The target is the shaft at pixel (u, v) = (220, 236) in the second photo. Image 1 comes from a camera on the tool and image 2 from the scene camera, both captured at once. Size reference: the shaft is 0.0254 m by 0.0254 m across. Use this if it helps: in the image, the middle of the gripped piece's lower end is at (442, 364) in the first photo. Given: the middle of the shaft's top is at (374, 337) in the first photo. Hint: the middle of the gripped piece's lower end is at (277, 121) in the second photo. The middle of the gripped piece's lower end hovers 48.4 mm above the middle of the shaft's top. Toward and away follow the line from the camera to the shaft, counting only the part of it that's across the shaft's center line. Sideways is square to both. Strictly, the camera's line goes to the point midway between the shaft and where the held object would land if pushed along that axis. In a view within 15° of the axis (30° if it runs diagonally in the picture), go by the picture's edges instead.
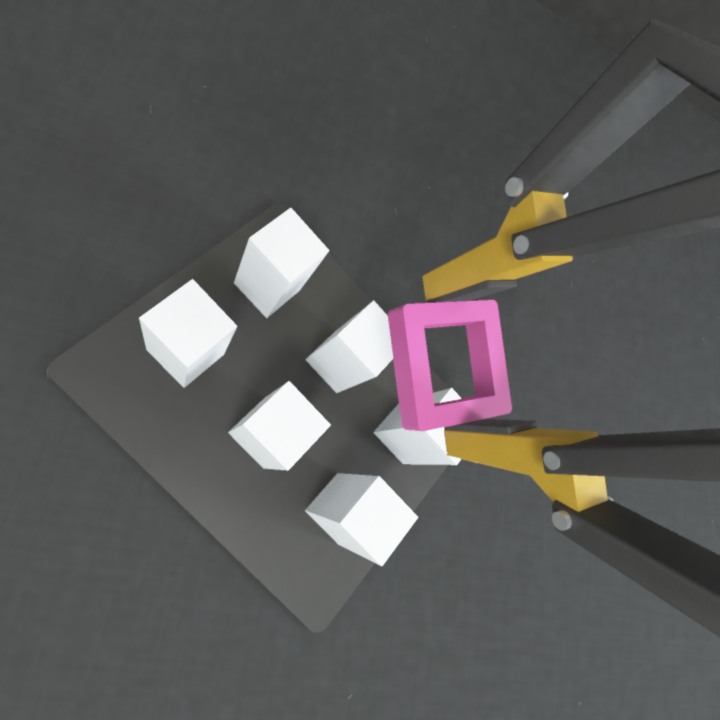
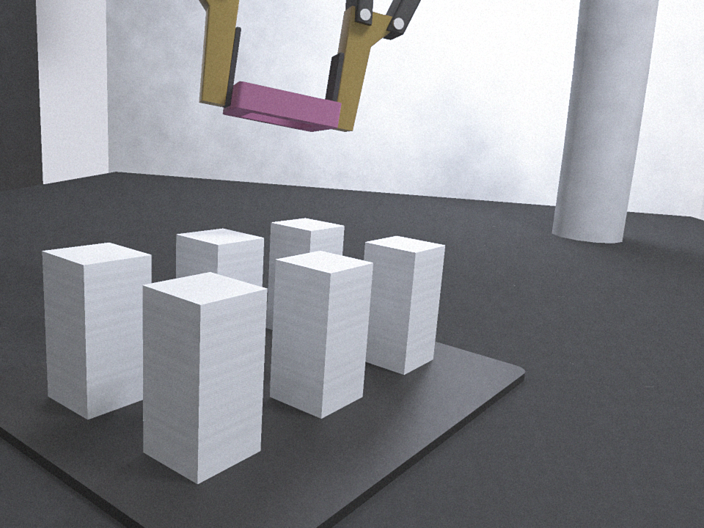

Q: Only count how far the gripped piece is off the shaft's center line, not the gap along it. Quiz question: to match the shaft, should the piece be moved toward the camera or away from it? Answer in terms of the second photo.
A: Toward it
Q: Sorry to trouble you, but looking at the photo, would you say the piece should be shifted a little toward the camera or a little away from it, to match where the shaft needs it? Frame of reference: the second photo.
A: toward
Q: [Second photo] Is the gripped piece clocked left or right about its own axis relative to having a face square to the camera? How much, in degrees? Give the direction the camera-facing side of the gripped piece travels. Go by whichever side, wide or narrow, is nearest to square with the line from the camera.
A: Right, 11°
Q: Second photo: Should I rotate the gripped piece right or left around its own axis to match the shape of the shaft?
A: Right
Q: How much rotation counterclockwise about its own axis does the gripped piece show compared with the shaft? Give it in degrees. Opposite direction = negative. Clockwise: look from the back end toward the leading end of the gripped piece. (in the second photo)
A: -35
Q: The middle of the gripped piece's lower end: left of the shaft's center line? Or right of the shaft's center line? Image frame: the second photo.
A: Right
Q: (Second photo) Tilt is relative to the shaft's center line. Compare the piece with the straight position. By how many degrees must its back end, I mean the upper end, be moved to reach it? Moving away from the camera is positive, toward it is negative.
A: -6°
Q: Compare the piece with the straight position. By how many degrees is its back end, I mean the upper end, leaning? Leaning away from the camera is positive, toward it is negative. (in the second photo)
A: +6°
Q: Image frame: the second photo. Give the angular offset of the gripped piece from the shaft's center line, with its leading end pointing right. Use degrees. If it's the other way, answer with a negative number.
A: -6
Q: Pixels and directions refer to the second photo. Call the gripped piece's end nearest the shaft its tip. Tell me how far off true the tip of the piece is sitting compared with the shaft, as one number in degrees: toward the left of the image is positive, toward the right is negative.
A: 6°
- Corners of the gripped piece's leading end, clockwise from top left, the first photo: (386, 310), (477, 305), (492, 412), (402, 430)
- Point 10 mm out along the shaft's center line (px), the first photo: (384, 332)
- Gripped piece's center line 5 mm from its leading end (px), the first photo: (451, 362)
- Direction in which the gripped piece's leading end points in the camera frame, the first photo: [-0.46, 0.09, 0.88]
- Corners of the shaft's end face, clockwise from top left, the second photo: (176, 234), (222, 228), (264, 237), (218, 244)
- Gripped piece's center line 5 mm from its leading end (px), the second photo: (279, 108)
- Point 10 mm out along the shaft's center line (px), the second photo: (221, 212)
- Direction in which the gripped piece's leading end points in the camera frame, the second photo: [-0.16, 0.98, 0.11]
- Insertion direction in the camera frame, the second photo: [-0.07, 0.97, 0.22]
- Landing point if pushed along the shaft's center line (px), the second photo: (272, 236)
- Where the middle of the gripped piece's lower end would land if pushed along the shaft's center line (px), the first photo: (384, 385)
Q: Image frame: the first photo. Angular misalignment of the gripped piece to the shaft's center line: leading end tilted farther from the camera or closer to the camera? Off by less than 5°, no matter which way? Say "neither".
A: neither
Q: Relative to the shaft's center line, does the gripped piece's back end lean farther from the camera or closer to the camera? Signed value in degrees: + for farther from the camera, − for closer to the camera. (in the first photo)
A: +2
